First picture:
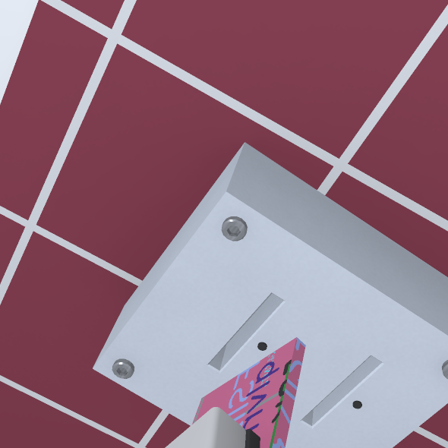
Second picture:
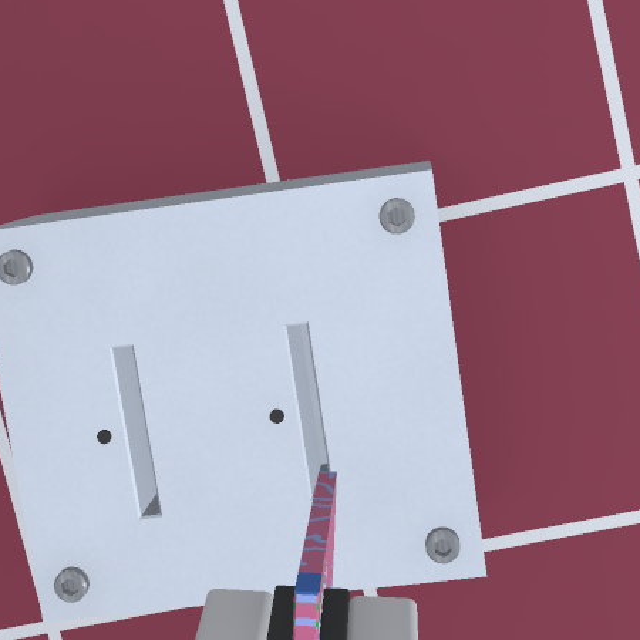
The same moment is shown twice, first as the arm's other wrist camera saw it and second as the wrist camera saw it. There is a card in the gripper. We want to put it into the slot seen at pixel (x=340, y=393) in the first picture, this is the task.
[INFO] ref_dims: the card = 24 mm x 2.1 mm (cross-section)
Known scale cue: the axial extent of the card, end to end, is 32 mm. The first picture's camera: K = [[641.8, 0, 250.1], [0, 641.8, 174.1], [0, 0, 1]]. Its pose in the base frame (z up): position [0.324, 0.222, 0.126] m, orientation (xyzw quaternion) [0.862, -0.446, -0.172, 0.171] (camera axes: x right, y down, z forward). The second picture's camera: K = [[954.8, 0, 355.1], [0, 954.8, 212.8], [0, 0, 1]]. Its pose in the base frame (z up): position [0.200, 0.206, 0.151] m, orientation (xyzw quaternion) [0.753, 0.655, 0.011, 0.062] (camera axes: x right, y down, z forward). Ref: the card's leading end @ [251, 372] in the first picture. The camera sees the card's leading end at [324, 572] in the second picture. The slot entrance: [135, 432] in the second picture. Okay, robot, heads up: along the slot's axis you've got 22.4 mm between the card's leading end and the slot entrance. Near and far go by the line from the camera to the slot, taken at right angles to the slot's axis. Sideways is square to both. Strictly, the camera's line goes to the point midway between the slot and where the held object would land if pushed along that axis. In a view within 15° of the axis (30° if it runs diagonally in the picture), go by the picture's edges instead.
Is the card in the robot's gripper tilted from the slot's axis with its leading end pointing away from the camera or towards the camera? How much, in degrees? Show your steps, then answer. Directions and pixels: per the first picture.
Leading end at [251, 372]
10 mm back along its center line: [237, 418]
If it were straight, that would be at [242, 418]
The difference has a component of 1.1 px away from the camera
At about 4.59 px/mm, that's 1.1 / 4.59 = 0.2 mm
Its tail end leans asin(0.2 / 10) = 1° that way, so its leading end points towards the camera
So: Towards, 1 deg
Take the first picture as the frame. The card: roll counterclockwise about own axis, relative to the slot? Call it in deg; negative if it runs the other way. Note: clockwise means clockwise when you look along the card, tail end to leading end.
-10
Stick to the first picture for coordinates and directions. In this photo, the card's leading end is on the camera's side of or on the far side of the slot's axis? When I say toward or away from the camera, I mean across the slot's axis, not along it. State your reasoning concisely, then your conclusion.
The first picture: leading end at [251, 372], slot at [340, 393]
The second picture: leading end at [324, 572], slot at [135, 432]
Let g be the gap along the axis, d the offset away from the first picture's camera, and s the offset to the right in the first picture
s ≈ -17.1 mm
In the first picture it looks -2.3 mm out along the axis: 0.71 g + 0.7 d + 0.06 s = -2.3
In the second picture it looks 27.3 mm across the axis (right is positive): -0.99 d - 0.17 s = 27.3
Solving: g = 22.5 mm, d = -24.6 mm
So: Camera's side
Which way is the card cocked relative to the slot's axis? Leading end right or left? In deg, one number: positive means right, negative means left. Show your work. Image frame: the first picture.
Leading end at [251, 372]
10 mm back along its center line: [237, 418]
If it were straight, that would be at [242, 418]
The difference has a component of 4.5 px left
At about 6.4 px/mm, that's 4.5 / 6.4 = 0.7 mm
Its tail end leans asin(0.7 / 10) = 4° that way, so its leading end points right
So: 4
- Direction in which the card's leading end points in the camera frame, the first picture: [0.21, -0.46, 0.86]
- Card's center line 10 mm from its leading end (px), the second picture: [318, 611]
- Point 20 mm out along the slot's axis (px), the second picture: [87, 488]
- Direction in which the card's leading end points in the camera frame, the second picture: [0.03, -0.05, 1.00]
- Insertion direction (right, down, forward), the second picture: [0.07, -0.11, 0.99]
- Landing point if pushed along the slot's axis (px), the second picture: [339, 494]
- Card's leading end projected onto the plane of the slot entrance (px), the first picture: [267, 291]
